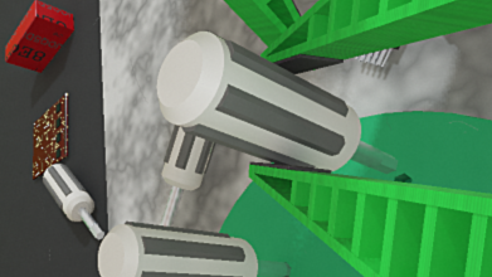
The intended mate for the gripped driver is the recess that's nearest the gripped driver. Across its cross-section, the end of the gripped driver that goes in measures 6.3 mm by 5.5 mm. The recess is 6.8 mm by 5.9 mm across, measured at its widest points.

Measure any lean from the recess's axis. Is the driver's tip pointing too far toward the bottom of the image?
Yes
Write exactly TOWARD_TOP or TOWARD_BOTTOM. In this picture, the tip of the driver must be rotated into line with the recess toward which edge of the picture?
TOWARD_TOP
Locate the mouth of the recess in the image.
x=402, y=183
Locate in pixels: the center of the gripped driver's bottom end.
x=389, y=164
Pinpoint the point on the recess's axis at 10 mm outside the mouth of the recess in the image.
x=387, y=178
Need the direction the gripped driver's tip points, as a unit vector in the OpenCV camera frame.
[0.79, 0.20, 0.58]
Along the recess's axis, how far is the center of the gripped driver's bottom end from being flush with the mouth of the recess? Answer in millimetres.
10 mm
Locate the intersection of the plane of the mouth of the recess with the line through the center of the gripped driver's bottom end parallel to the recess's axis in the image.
x=404, y=170
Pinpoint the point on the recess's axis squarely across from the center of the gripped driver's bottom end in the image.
x=386, y=178
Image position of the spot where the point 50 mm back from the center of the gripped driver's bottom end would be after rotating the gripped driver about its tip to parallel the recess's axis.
x=291, y=132
